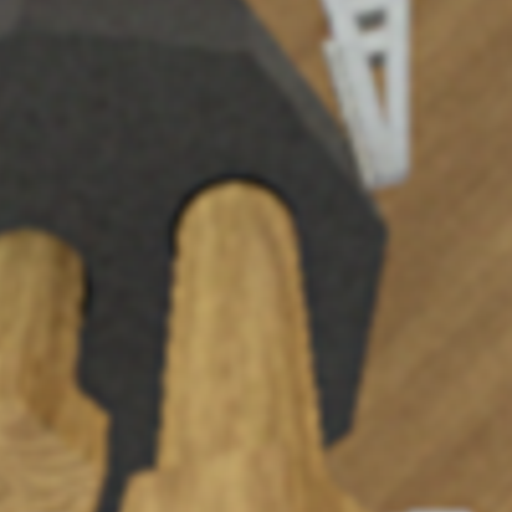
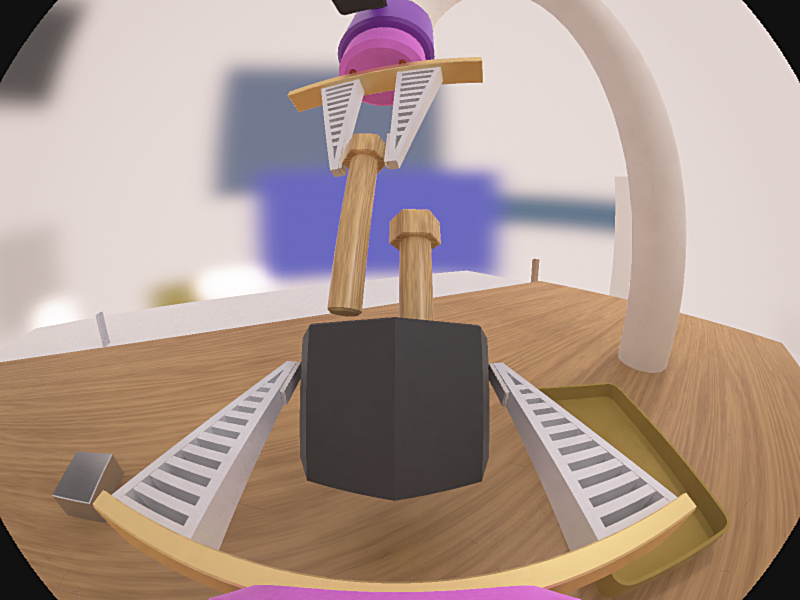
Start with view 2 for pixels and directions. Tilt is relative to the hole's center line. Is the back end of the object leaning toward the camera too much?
Yes

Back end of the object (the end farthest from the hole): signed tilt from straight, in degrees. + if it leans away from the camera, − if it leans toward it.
-3°

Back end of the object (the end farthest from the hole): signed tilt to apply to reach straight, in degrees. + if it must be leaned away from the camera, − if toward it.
3°

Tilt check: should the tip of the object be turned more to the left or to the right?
right

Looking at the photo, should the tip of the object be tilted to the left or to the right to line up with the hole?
To the right.

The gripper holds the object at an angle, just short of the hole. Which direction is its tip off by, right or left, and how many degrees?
Left, 3 degrees

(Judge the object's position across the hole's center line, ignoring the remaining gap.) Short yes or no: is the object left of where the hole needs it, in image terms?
Yes

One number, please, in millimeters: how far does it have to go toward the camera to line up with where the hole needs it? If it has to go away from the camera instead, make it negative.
-3.0 mm
